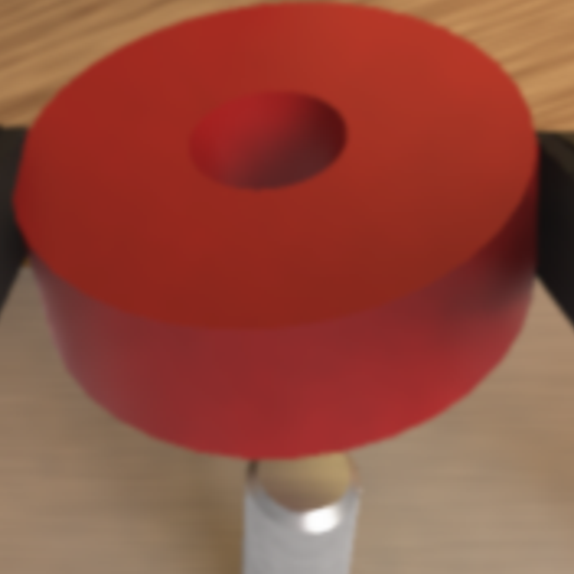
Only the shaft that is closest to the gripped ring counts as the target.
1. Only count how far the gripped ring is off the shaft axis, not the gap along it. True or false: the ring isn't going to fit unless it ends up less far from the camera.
False
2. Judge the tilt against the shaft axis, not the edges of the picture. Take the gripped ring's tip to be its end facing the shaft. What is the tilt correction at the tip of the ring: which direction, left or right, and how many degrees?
Left, 8.7°
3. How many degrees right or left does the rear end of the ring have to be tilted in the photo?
8.7° right.
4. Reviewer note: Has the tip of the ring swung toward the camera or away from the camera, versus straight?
The tip has swung 4.5° toward the camera.
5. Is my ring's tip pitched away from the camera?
No.
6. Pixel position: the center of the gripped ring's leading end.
(285, 262)
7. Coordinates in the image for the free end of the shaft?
(303, 471)
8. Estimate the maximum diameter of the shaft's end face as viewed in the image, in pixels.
92
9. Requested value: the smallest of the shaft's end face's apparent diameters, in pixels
80
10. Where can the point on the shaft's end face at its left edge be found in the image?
(258, 466)
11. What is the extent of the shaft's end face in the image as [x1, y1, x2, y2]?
[258, 432, 349, 513]
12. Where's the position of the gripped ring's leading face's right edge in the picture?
(534, 257)
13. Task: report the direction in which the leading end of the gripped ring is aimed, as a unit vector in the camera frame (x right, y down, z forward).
[0.14, 0.83, 0.53]
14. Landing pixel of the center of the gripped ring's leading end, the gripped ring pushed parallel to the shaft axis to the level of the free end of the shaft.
(271, 476)
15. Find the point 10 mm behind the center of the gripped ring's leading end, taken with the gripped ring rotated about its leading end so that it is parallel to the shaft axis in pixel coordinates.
(289, 187)
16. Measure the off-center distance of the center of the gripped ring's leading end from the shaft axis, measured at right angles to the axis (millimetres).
3.7
